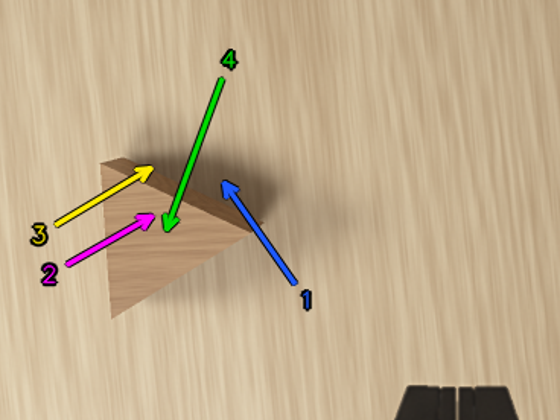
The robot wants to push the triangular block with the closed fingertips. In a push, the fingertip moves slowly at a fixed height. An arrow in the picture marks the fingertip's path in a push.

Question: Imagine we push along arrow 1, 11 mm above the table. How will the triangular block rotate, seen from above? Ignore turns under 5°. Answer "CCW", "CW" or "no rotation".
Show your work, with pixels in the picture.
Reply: The push goes from [294, 283] to [224, 183].
In the picture, it goes mostly up.
The center of mass is at [164, 233].
The push's line passes right of the center of mass.
Pushing up, right of the center of mass, turns it counterclockwise.
Answer: CCW
